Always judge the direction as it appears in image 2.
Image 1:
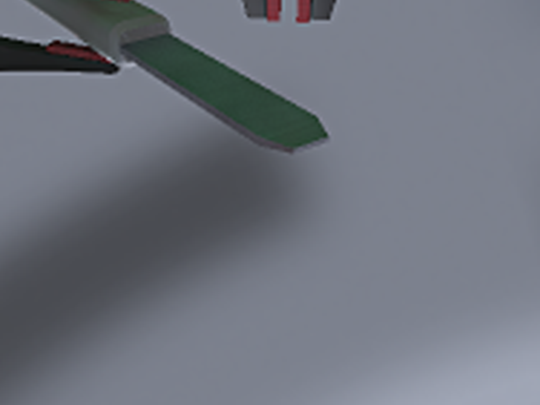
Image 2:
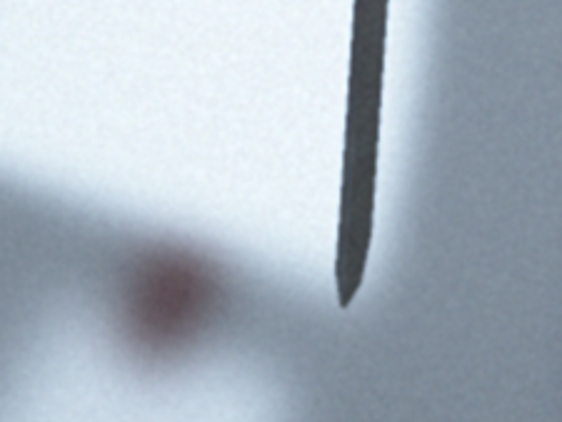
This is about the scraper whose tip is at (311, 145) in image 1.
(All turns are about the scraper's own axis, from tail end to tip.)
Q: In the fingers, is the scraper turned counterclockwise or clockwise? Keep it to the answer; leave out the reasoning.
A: clockwise
